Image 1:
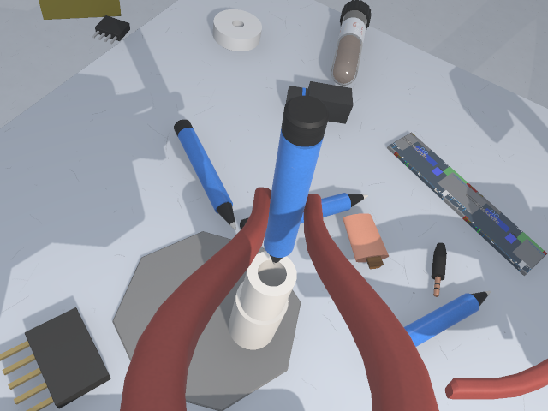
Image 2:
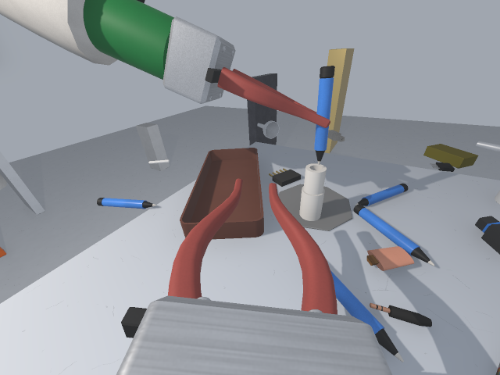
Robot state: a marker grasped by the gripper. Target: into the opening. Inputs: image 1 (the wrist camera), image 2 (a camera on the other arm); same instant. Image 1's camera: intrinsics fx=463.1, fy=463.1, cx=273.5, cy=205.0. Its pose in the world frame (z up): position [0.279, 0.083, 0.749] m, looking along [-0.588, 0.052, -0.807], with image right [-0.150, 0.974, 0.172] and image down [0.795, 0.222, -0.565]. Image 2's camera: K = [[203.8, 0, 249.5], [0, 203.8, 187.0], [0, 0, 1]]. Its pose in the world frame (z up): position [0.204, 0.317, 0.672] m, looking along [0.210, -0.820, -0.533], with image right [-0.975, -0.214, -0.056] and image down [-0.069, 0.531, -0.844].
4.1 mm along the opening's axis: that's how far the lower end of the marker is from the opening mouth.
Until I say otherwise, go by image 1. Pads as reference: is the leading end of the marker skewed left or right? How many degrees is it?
0°

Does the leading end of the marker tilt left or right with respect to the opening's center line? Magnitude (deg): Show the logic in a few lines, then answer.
Leading end at (274, 263)
50 mm back along its center line: (288, 200)
If it were straight, that would be at (298, 198)
The difference has a component of 9.5 px left
At about 2.8 px/mm, that's 9.5 / 2.8 = 3.4 mm
Its tail end leans asin(3.4 / 50) = 4° that way, so its leading end points right
Answer: Right, 4°

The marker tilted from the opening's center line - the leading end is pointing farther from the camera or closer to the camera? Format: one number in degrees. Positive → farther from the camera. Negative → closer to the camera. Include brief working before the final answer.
Leading end at (274, 263)
50 mm back along its center line: (288, 200)
If it were straight, that would be at (298, 198)
The difference has a component of 5.2 px closer to the camera
At about 2.22 px/mm, that's 5.2 / 2.22 = 2.3 mm
Its tail end leans asin(2.3 / 50) = 3° that way, so its leading end points farther from the camera
Answer: 3

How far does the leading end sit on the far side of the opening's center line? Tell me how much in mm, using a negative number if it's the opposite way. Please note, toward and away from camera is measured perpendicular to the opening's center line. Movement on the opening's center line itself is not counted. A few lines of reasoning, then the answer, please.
Image 1: leading end at (274, 263), opening at (272, 272)
Image 2: leading end at (318, 164), opening at (315, 167)
Let g be the gap along the axis, d the offset away from image 1's camera, and s the offset to the right in image 1
s ≈ -0.5 mm
In image 1 it looks 4.3 mm out along the axis: 0.47 g + 0.88 d = 4.3
In image 2 it looks 3.8 mm out along the axis: 0.9 g - 0.03 d - 0.44 s = 3.8
Solving: g = 4.1 mm, d = 2.7 mm
Answer: 2.7
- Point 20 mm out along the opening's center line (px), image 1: (280, 251)
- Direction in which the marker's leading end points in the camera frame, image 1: [-0.09, 0.55, 0.83]
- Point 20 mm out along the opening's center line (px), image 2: (318, 151)
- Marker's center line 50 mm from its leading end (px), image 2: (323, 118)
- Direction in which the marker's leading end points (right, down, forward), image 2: [0.07, 0.88, 0.46]
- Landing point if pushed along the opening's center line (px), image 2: (318, 167)
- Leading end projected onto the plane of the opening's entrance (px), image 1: (273, 267)
